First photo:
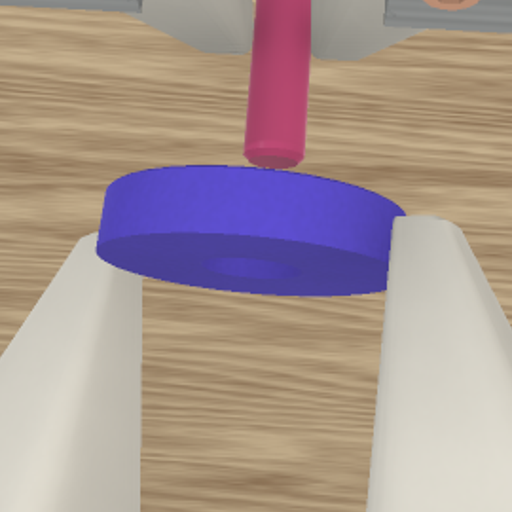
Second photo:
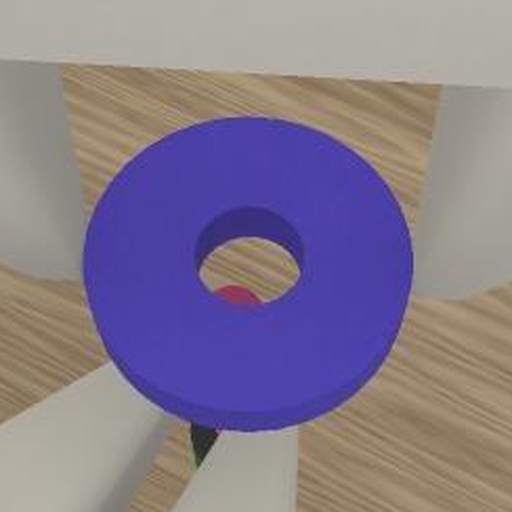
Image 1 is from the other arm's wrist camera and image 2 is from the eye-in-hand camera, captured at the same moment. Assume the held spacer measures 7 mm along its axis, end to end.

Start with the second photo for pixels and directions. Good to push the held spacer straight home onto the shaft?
Not yet. Swing the held spacer's back end 2.1° away from the camera, pivoting on its leading end. Shift the held spacer 0.21 cm left. Then guide it straight on.
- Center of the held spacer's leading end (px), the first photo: x=258, y=208
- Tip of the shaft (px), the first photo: x=273, y=162
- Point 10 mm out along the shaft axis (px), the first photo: x=267, y=249
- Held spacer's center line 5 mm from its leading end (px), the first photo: x=253, y=252
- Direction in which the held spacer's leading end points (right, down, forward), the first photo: [0.07, -0.92, 0.39]
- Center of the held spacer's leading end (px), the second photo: x=249, y=283
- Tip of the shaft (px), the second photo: x=232, y=310
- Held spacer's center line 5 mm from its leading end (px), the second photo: x=249, y=262
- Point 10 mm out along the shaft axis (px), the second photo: x=229, y=268
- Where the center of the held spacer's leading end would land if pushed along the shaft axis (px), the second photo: x=250, y=304
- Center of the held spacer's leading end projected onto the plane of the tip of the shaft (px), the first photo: x=261, y=165
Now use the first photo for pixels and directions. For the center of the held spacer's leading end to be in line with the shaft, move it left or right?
Right
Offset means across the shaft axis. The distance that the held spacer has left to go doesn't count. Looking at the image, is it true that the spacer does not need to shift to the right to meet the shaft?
No
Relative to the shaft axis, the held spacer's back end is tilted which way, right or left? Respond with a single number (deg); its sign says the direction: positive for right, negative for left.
-1.8
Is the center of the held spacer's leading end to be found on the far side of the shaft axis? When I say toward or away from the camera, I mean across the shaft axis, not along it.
Yes
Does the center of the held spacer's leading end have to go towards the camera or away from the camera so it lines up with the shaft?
Towards
